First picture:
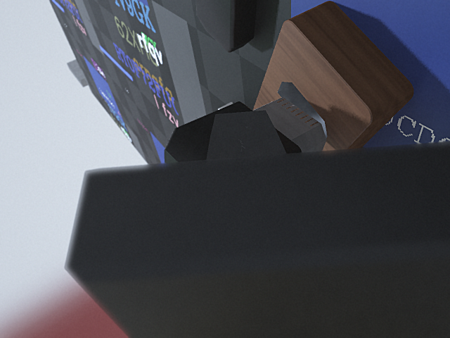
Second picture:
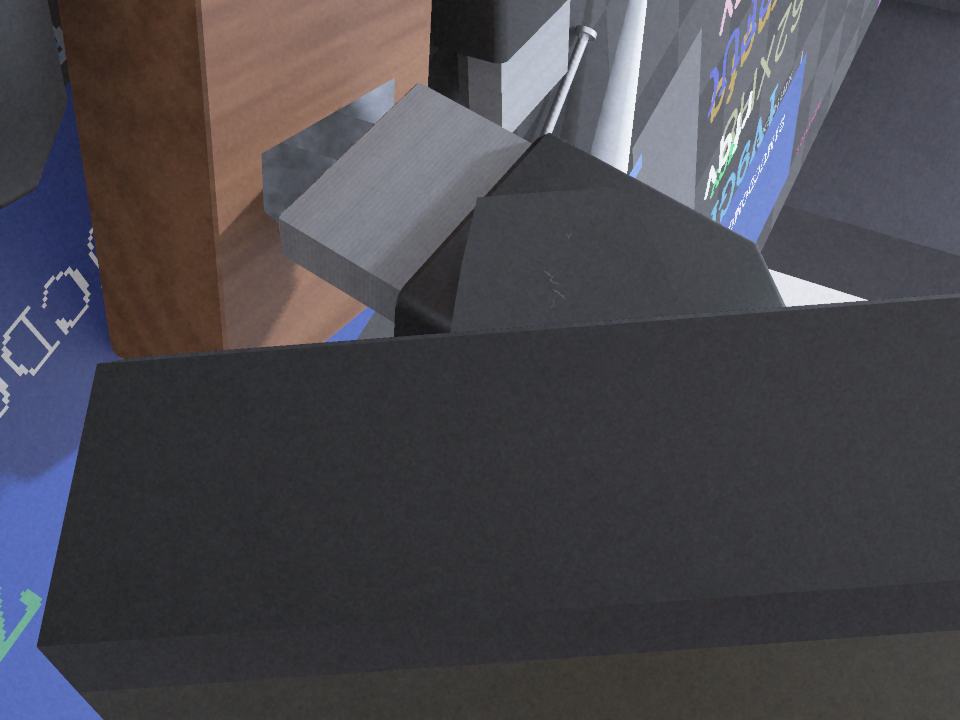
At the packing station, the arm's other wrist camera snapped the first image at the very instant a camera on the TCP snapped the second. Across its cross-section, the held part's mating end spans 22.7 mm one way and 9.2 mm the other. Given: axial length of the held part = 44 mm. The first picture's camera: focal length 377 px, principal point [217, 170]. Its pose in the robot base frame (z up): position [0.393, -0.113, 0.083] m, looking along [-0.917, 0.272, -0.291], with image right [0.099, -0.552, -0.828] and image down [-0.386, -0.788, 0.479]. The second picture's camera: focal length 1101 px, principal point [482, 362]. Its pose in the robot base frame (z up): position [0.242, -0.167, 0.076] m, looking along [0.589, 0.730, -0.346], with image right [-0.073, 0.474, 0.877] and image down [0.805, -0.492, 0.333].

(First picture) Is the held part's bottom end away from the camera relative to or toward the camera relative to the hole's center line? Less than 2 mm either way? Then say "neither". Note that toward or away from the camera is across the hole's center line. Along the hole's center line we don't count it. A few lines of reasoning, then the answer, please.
The first picture: tip at [298, 121], hole at [303, 110]
The second picture: tip at [350, 177], hole at [333, 157]
Let g be the gap along the axis, d the offset away from the first picture's camera, and s the offset downward in the first picture
s ≈ 2.4 mm
In the first picture it looks 2.8 mm out along the axis: 0.84 g + 0.54 d - 0.01 s = 2.8
In the second picture it looks 1.3 mm across the axis (down is positive): -0.97 d + 0.23 s = 1.3
Solving: g = 3.9 mm, d = -0.8 mm
So: neither
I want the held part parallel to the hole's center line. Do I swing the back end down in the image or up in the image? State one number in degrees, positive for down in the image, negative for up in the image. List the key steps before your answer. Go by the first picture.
Tip at [298, 121]
10 mm back along its center line: [276, 132]
If it were straight, that would be at [273, 135]
The difference has a component of 1.4 px up in the image
At about 3.28 px/mm, that's 1.4 / 3.28 = 0.4 mm
Its back end leans asin(0.4 / 10) = 2° that way, so its tip points down in the image
So: 2
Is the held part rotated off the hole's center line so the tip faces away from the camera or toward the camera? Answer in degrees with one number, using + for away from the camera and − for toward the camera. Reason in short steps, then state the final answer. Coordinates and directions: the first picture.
If it were straight, the held part would be seen about 59° from end-on
It's seen about 47° from end-on
Its back end leans 59 - 47 = 12° toward the camera, so its tip points away from the camera
So: 12
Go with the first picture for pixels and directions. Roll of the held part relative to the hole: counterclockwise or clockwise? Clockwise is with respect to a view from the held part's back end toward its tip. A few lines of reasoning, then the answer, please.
Across its tip, its midline runs from [273, 103] to [326, 141]
Matched to the hole, that would run from [276, 95] to [321, 148]
So it's rolled about 18° counterclockwise
So: counterclockwise
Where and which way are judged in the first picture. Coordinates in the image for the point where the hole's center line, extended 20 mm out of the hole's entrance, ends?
[252, 138]
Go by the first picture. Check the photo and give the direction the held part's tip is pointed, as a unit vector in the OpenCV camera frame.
[0.78, -0.41, 0.48]
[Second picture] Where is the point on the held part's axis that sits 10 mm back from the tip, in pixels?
[432, 224]
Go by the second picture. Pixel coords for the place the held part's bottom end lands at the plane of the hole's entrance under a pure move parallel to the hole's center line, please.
[319, 166]
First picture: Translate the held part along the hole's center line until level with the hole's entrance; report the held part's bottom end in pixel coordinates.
[307, 116]
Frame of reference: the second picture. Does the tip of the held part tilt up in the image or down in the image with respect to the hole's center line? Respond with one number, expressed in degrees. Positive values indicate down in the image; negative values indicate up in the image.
-11
